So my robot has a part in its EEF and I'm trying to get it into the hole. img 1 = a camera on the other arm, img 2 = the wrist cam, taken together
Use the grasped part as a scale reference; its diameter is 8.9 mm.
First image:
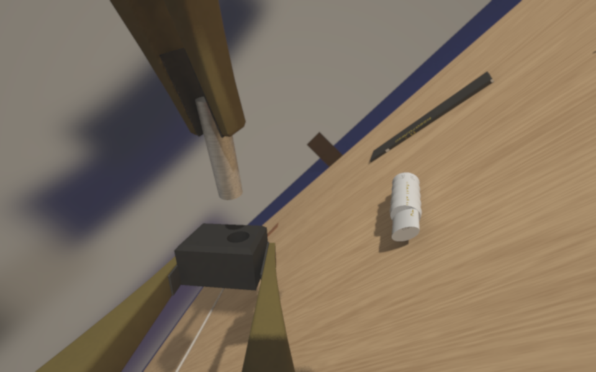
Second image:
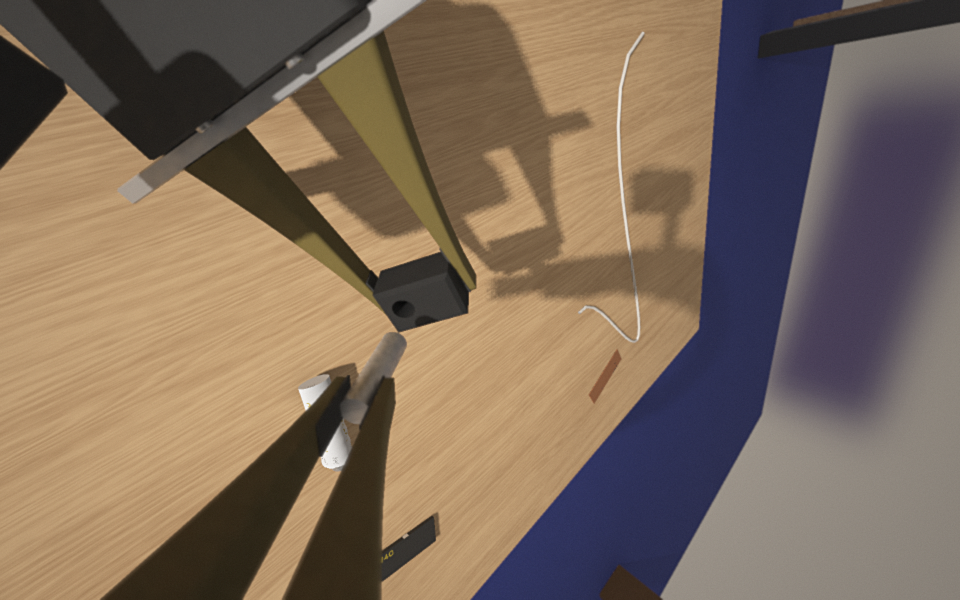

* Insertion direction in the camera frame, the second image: [0.00, -0.64, 0.77]
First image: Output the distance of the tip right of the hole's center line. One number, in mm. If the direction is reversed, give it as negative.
-1.0
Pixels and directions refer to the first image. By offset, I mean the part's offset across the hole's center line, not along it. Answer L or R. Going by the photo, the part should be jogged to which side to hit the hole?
R
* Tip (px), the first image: (230, 193)
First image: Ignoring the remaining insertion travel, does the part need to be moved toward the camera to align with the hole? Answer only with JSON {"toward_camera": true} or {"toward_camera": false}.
{"toward_camera": false}
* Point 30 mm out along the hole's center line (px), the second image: (389, 368)
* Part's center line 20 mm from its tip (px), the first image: (220, 144)
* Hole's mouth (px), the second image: (403, 309)
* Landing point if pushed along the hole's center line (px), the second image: (403, 306)
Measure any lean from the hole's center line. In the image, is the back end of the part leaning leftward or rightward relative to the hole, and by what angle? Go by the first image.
Leftward, 4°
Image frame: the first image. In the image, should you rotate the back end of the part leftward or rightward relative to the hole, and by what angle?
Rightward, 4°
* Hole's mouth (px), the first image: (238, 236)
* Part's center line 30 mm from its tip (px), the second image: (361, 400)
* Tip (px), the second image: (394, 342)
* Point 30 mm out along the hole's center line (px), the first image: (230, 165)
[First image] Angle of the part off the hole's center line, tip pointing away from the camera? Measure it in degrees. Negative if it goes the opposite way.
14
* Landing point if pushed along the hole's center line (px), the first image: (236, 238)
